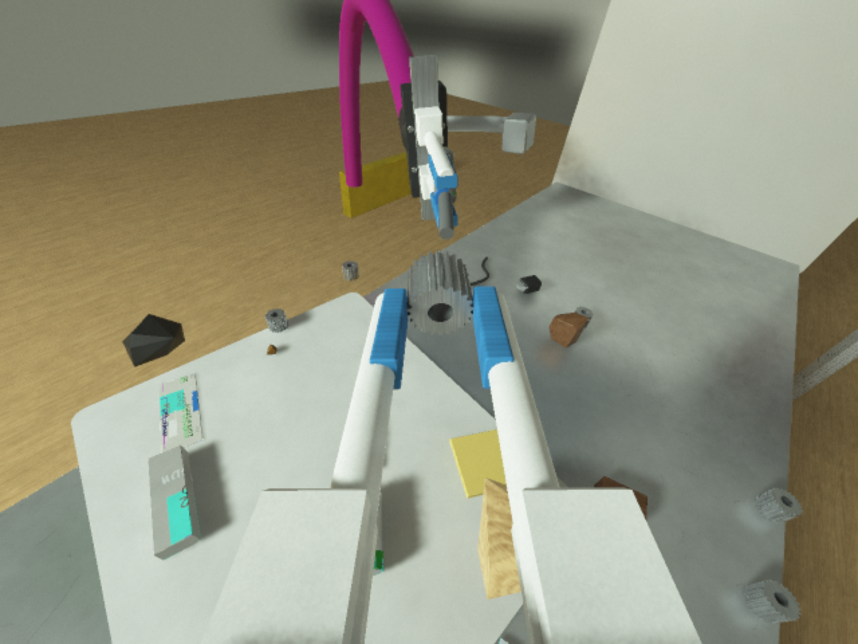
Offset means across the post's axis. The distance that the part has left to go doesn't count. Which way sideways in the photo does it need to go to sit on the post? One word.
right

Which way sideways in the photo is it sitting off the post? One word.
left

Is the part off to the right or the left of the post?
It's off to the left.

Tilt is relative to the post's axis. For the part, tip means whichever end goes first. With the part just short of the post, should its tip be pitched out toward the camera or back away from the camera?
Out toward the camera

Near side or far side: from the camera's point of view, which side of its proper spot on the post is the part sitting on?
Near side

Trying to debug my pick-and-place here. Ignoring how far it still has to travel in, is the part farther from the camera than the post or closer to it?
Closer
